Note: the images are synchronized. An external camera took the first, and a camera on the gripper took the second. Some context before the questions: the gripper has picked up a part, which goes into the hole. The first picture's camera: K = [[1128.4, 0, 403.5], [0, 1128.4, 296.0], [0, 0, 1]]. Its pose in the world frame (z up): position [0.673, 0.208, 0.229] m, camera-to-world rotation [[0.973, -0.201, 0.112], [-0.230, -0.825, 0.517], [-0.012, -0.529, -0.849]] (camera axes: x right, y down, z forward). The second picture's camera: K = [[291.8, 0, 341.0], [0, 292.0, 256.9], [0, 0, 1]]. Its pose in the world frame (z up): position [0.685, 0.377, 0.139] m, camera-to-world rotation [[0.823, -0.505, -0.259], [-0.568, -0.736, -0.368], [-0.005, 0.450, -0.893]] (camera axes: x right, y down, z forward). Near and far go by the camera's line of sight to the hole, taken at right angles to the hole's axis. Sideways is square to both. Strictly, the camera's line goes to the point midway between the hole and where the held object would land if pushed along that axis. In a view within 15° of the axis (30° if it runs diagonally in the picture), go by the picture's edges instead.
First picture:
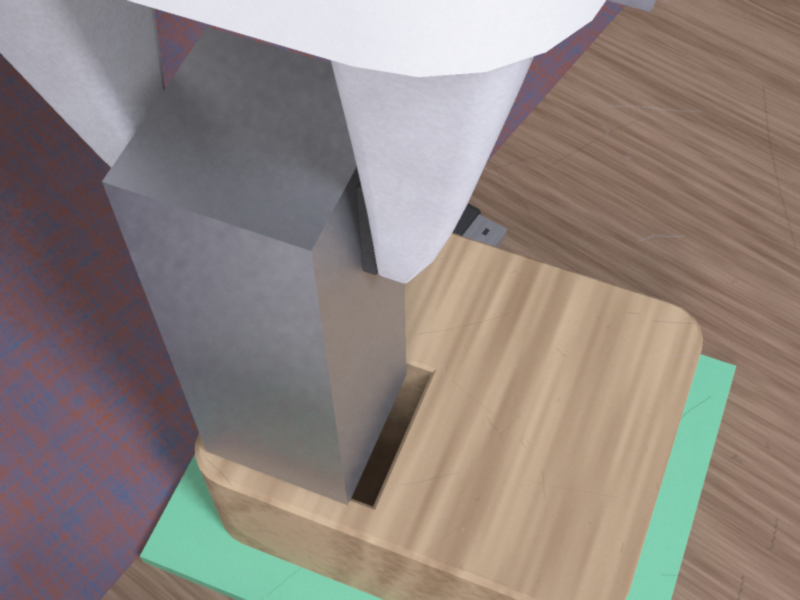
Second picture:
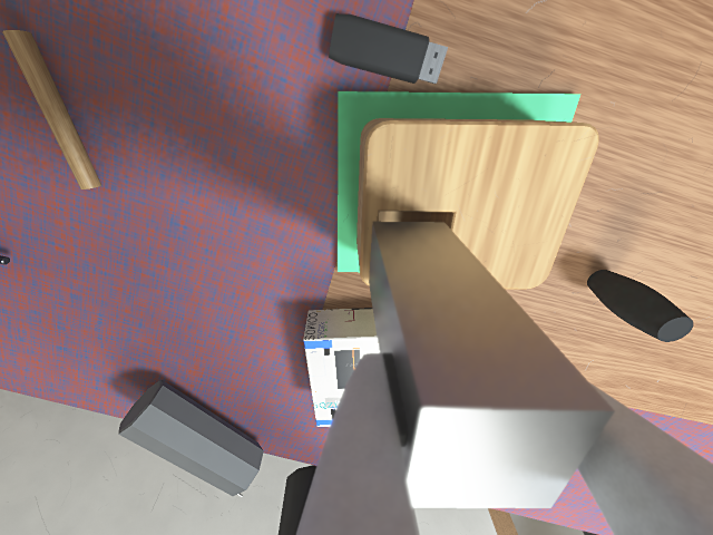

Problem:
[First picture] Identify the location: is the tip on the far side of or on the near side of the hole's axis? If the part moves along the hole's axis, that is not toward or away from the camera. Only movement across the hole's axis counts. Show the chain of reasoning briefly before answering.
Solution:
The first picture: tip at (308, 412), hole at (331, 409)
The second picture: tip at (404, 254), hole at (412, 246)
Let g be the gap along the axis, d the offset away from the first picture's camera, and s the offset to the right in the first picture
s ≈ -4.7 mm
In the first picture it looks 0.1 mm out along the axis: 0.45 g + 0.89 d + 0.02 s = 0.1
In the second picture it looks 1.5 mm out along the axis: 0.47 g - 0.88 d - 0.04 s = 1.5
Solving: g = 1.6 mm, d = -0.6 mm
Answer: Near side
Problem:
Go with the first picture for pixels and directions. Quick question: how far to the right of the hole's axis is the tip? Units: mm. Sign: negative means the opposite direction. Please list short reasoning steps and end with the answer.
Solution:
Tip at (308, 412), hole at (331, 409)
Gap along the axis ≈ 1.7 mm
Pushed straight in, it lands at (309, 416)
Its miss has a component of 22.7 px left
Scale that way ≈ 4.84 px/mm
Offset = 22.7 / 4.84 = 4.7 mm
Answer: -4.7
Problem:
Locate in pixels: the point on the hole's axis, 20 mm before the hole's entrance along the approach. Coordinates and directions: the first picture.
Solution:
(324, 363)
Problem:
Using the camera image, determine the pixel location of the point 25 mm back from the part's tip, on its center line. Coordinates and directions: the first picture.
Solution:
(297, 353)
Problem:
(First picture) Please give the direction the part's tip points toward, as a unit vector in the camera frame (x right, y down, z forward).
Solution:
[0.01, 0.53, 0.85]
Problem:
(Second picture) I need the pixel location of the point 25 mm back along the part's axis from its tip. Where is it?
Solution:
(417, 283)
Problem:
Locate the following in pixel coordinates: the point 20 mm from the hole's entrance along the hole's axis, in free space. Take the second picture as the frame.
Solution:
(423, 267)
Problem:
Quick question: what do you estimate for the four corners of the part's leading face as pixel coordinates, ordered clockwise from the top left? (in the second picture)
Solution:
(372, 221), (444, 222), (433, 283), (368, 282)
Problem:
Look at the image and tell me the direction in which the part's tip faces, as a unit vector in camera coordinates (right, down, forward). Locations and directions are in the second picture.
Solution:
[0.00, -0.45, 0.89]
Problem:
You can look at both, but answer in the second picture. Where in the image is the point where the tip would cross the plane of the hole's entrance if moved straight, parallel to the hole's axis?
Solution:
(403, 252)
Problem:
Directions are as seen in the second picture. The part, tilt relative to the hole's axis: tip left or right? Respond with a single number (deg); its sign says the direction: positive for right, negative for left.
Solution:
0
